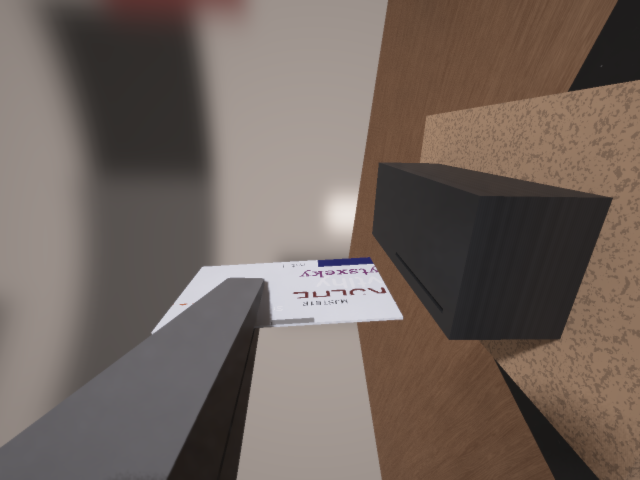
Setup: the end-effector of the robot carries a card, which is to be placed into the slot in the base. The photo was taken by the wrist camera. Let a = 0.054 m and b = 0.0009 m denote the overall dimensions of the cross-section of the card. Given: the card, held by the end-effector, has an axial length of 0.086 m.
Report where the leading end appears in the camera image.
x=383, y=282

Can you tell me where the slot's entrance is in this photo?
x=414, y=276

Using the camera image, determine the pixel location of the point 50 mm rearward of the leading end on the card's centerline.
x=266, y=288

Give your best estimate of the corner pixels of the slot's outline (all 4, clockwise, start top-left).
x=396, y=252, x=442, y=308, x=441, y=312, x=395, y=255

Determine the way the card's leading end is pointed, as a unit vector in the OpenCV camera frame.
[1.00, -0.06, 0.01]

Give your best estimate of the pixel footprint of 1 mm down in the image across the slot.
2.3

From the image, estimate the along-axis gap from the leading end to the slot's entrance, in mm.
13.8 mm

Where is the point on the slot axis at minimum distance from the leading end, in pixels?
x=382, y=276

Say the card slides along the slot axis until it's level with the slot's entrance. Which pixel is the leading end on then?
x=415, y=282

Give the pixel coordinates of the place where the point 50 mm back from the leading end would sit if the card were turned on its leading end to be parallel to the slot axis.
x=266, y=281

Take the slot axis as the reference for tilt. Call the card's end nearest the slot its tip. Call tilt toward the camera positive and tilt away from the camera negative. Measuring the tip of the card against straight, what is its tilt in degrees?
+2°

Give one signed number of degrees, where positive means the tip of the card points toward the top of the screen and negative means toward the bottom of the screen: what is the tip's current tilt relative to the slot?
3

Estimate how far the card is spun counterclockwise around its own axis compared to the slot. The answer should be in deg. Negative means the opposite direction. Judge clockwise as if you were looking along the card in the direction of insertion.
0

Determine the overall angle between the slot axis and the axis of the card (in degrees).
4 degrees
